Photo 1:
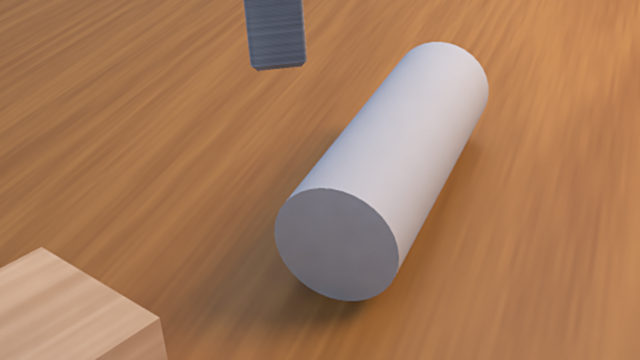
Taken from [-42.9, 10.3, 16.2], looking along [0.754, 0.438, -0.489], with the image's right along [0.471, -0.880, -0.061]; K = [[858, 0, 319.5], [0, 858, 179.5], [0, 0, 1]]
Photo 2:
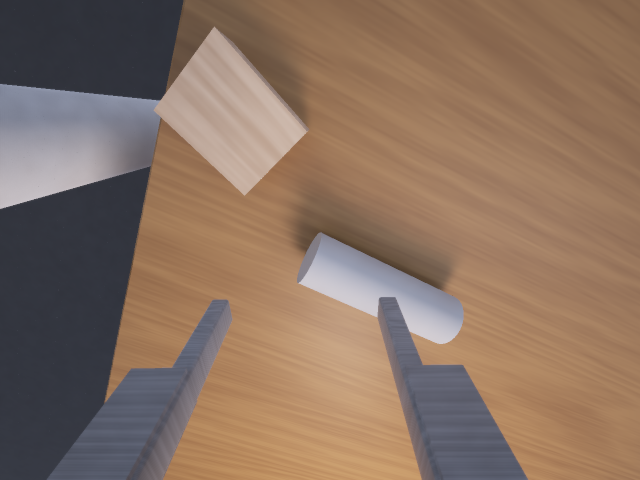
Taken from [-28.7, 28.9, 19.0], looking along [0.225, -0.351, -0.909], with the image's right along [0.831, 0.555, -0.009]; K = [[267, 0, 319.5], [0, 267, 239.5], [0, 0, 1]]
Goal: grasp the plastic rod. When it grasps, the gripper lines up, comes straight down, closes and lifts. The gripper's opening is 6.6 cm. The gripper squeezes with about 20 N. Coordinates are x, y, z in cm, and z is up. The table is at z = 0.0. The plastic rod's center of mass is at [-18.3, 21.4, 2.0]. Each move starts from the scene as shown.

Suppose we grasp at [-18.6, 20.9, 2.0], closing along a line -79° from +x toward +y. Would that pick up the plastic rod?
Yes.

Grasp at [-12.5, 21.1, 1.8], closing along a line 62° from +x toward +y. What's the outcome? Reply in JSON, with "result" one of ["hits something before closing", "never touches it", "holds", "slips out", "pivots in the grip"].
{"result": "slips out"}

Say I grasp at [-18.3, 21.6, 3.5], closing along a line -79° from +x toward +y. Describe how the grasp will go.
It slips out of the fingers as they lift.
